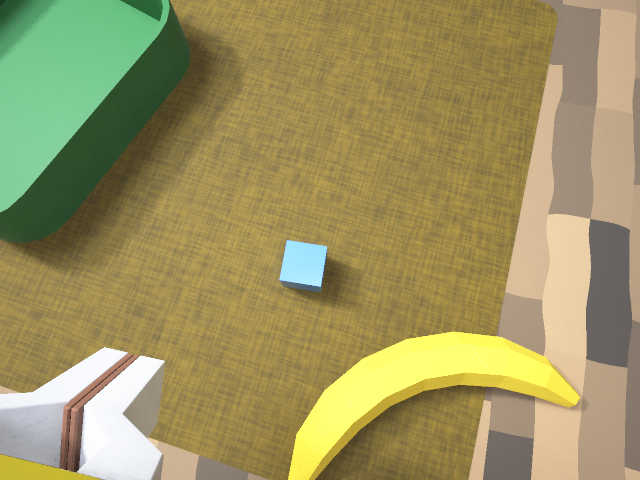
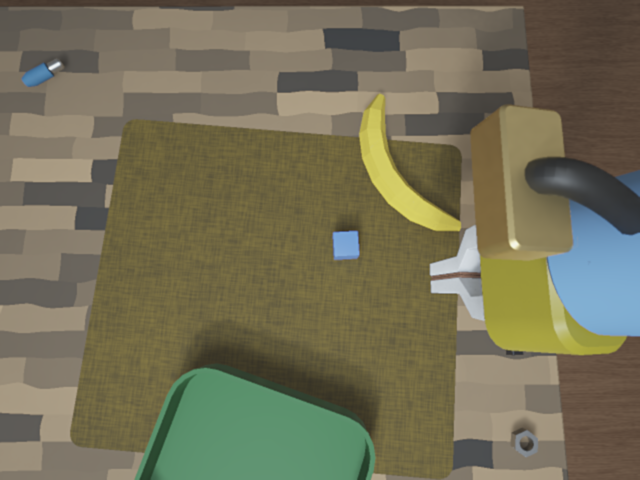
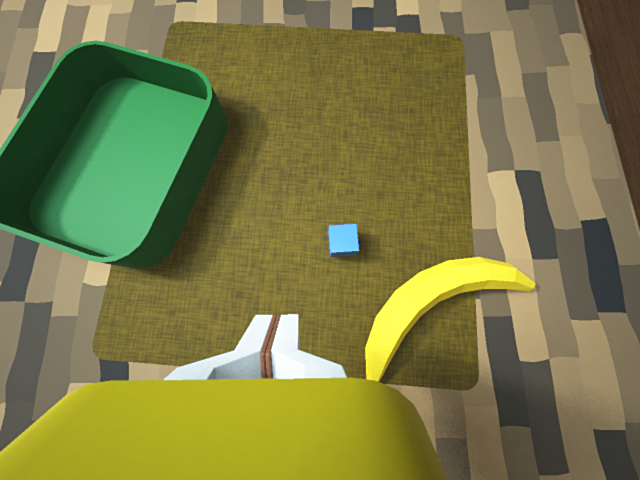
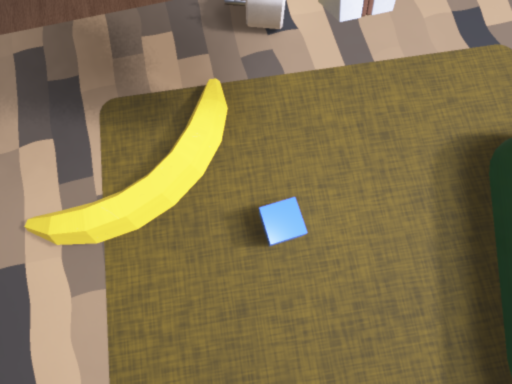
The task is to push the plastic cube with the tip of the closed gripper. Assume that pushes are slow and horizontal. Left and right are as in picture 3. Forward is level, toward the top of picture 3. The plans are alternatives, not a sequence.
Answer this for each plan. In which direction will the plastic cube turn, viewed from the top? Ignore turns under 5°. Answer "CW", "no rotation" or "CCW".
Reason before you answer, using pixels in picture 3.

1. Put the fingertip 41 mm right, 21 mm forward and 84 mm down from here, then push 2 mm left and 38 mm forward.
Center of mass: (342, 241)
Path: (347, 295) to (343, 249)
The line of the push goes through the center of mass.
That leaves almost no lever to turn it.
Answer: no rotation

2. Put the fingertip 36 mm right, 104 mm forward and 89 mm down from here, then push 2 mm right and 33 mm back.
Center of mass: (342, 241)
Path: (338, 199) to (341, 236)
The line of the push goes through the center of mass.
That leaves almost no lever to turn it.
Answer: no rotation

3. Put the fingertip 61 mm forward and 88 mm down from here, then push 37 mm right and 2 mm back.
Center of mass: (342, 241)
Path: (296, 247) to (341, 249)
Looking along the push, its line passes 7 mm right of the center of mass.
Pushing on the right turns it counterclockwise.
Answer: CCW

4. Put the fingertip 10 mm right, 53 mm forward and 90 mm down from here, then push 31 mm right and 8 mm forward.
Center of mass: (342, 241)
Path: (309, 257) to (345, 248)
Looking along the push, its line passes 6 mm right of the center of mass.
Pushing on the right turns it counterclockwise.
Answer: CCW

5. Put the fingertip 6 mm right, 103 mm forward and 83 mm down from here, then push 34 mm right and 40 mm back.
Center of mass: (342, 241)
Path: (305, 197) to (346, 243)
The line of the push goes through the center of mass.
The fingertip meets that side 31° from head-on, so it slides along it, and the force ends up right of the center of mass.
That turns it counterclockwise.
Answer: CCW
